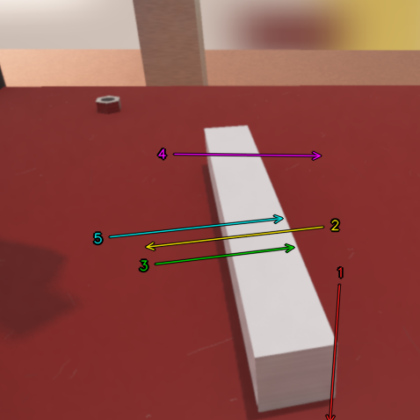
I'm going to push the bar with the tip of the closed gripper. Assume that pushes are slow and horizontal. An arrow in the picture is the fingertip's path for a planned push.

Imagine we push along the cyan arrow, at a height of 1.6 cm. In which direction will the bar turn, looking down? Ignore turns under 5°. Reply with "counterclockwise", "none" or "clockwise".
counterclockwise
